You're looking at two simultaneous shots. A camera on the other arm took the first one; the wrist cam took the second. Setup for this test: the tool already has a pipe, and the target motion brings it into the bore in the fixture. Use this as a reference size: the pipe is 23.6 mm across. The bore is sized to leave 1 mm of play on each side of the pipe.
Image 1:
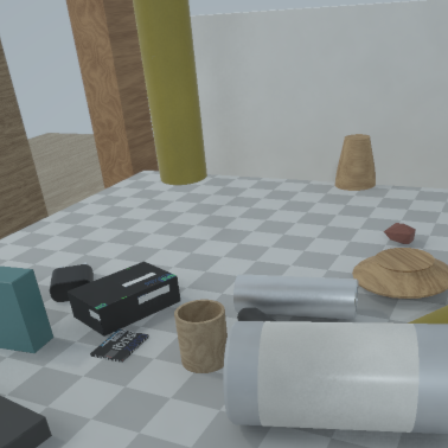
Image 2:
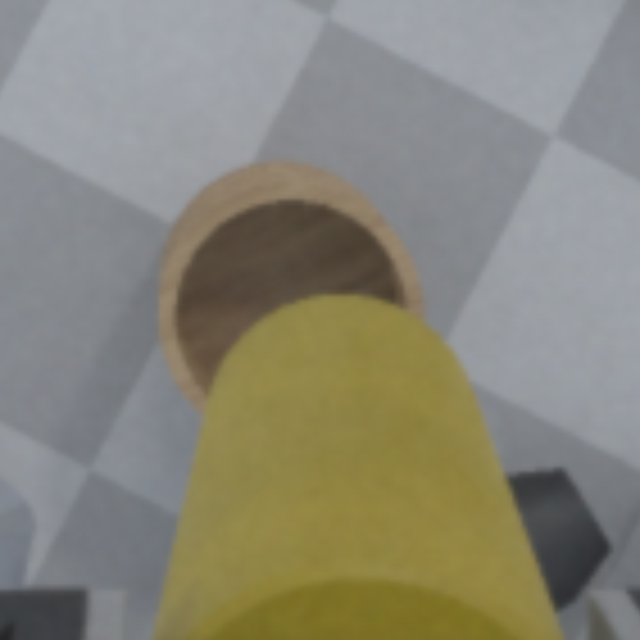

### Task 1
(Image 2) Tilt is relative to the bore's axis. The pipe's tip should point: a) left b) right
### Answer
a
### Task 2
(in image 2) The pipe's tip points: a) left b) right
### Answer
b
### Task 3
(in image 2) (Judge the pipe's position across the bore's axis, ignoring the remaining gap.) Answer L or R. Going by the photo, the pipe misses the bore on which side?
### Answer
R
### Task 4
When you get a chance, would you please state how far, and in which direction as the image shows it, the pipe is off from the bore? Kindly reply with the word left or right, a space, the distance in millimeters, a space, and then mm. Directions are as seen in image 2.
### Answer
right 1 mm
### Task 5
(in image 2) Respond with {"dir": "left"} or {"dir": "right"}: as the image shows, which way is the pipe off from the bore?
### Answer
{"dir": "right"}
